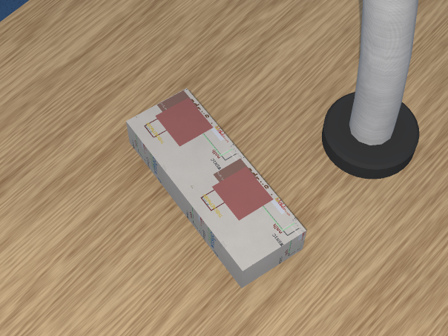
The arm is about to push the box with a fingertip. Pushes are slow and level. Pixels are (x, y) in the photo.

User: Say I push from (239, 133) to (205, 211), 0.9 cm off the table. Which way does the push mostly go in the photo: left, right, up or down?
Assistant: down

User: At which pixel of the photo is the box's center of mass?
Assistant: (213, 184)

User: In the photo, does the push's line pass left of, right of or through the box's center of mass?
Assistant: Through it

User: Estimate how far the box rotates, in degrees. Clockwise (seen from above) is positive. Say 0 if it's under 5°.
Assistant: 0
